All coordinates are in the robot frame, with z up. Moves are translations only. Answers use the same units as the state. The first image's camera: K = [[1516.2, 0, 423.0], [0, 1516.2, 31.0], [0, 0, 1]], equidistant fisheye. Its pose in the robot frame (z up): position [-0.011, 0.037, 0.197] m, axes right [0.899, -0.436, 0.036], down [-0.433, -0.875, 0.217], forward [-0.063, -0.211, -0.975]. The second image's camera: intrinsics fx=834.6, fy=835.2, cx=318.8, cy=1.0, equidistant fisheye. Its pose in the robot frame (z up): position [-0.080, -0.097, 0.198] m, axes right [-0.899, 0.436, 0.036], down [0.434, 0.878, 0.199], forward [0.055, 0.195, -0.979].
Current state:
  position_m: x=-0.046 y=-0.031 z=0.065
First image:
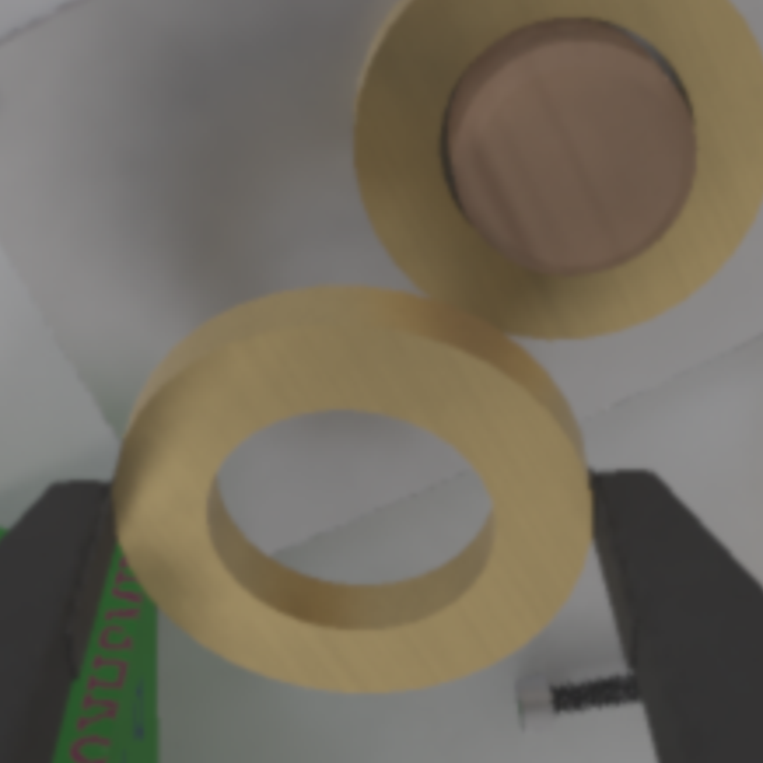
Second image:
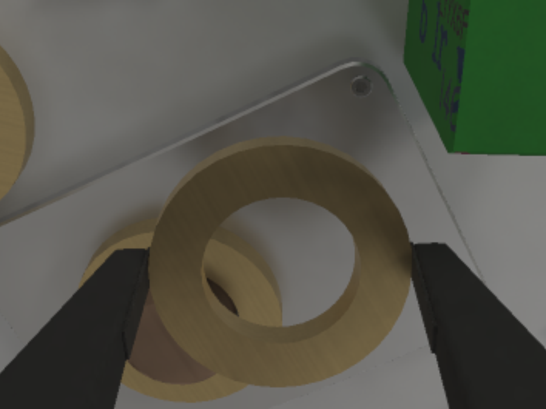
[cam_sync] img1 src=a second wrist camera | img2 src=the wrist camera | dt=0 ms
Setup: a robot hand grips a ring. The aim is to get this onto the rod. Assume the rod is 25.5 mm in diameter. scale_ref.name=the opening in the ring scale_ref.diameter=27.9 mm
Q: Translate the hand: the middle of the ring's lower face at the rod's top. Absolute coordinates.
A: x=-0.013 y=-0.015 z=0.052
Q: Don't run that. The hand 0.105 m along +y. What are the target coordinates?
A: x=-0.046 y=0.074 z=0.065
